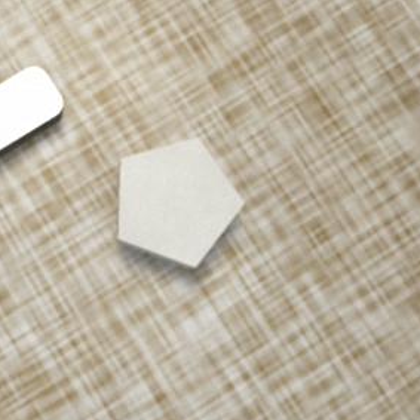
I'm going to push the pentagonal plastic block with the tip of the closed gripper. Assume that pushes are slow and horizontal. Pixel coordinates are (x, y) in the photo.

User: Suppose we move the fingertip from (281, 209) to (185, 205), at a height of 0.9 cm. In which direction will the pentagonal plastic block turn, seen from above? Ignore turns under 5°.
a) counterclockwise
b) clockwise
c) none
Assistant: c
